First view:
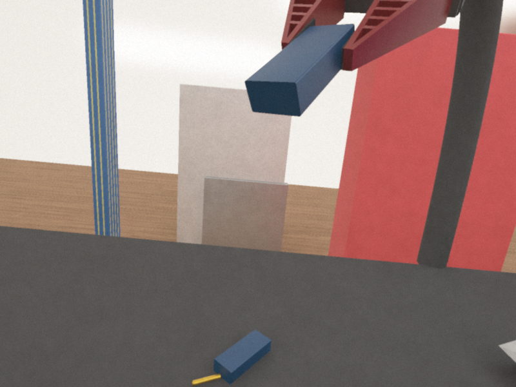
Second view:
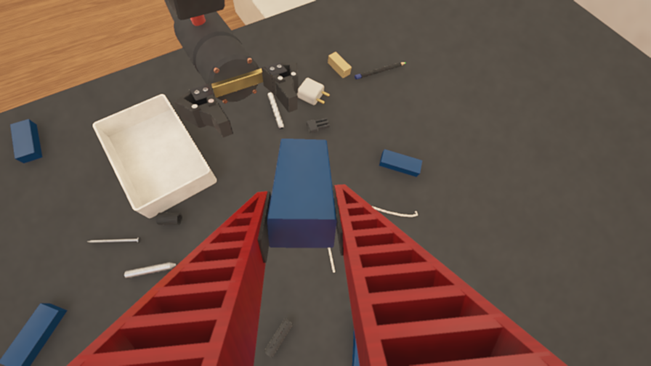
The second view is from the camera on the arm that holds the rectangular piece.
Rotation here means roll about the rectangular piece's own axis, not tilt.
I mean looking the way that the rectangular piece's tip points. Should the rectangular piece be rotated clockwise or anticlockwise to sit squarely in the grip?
Anticlockwise
